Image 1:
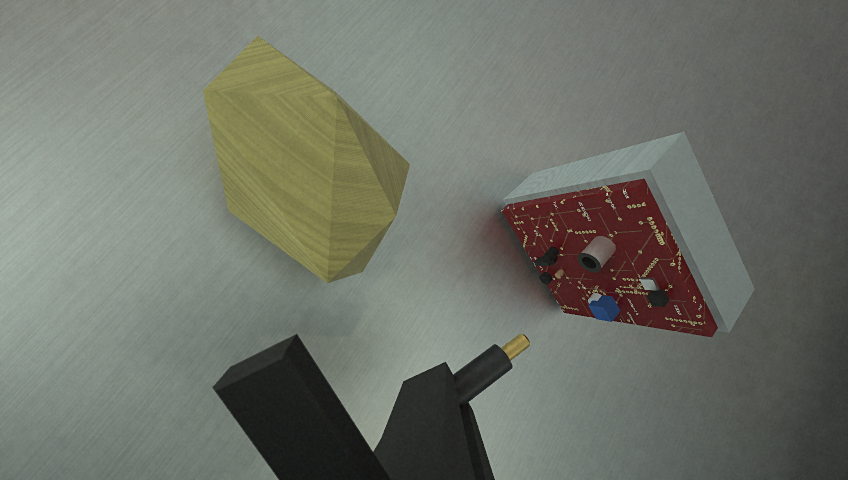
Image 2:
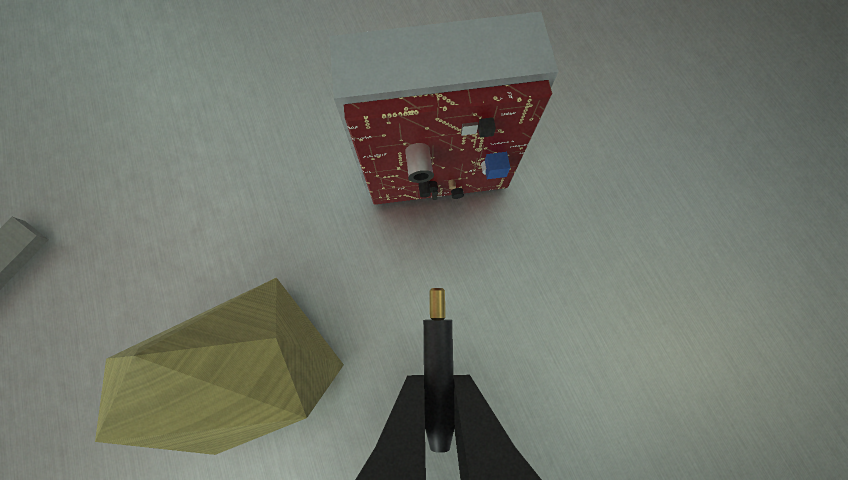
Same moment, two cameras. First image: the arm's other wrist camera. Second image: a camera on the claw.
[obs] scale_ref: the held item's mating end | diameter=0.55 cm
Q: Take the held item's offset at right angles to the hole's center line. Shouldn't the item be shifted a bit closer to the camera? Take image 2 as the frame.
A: No
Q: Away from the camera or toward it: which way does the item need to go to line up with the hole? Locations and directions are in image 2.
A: away
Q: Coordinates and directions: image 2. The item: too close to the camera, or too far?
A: Too close
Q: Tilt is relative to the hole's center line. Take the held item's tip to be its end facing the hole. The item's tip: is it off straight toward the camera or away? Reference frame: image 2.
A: Toward, by 8°.
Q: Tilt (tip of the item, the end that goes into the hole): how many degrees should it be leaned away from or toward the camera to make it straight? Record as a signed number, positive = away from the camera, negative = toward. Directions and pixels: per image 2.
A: 8°
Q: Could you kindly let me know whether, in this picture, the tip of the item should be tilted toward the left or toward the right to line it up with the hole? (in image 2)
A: The tip should be tilted toward the left.
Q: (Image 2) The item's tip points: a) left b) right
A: b
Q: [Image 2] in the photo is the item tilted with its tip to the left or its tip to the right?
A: right
